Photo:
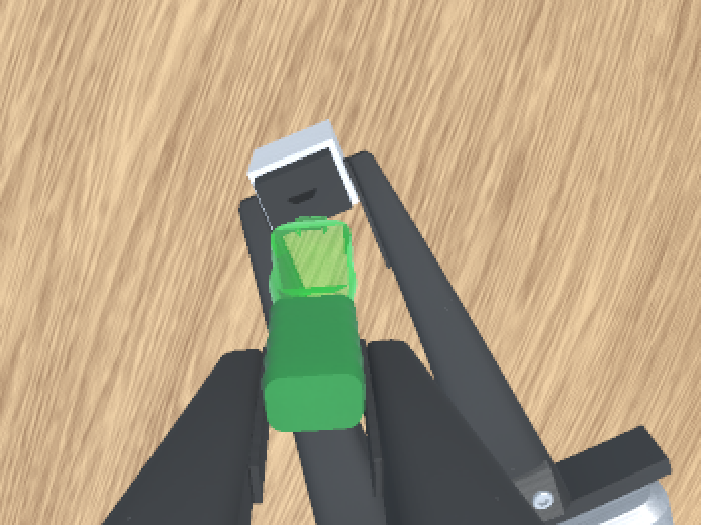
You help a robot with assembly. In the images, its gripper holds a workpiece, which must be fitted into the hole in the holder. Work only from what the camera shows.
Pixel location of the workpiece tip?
(311, 218)
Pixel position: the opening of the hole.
(303, 197)
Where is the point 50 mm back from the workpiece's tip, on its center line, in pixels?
(313, 322)
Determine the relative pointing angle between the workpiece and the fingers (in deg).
0°
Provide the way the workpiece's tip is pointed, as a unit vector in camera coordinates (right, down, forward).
[0.08, -0.18, 0.98]
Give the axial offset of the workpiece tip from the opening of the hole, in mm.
15.3 mm
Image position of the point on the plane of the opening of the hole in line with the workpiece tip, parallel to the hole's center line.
(311, 198)
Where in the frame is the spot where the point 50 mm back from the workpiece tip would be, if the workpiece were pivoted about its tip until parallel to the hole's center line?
(313, 322)
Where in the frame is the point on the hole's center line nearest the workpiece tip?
(302, 217)
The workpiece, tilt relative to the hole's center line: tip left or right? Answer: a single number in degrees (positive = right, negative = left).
0
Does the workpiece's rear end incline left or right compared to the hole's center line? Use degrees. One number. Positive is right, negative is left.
0
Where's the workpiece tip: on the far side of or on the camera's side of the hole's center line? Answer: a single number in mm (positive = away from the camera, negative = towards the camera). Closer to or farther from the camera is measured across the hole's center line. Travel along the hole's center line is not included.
0.3
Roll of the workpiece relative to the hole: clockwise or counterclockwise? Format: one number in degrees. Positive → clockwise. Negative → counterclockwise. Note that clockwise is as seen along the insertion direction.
18
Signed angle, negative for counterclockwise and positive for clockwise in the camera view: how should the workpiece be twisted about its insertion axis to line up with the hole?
-18°
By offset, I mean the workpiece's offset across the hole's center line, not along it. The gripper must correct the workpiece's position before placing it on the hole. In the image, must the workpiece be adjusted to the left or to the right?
To the left
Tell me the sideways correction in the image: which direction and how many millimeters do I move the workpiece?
Left, 1.8 mm
